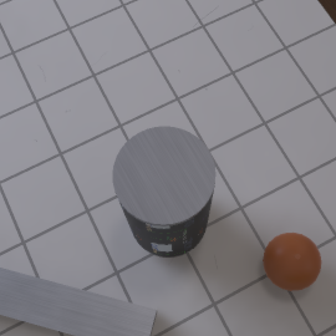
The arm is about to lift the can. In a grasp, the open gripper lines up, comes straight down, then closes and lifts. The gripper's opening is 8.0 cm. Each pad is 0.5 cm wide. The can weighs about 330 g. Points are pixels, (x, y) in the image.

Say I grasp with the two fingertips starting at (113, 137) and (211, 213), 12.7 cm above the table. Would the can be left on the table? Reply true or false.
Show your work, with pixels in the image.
Way in: clear.
Between the pads: nothing. They close 0.5 cm short of it.
Answer: true
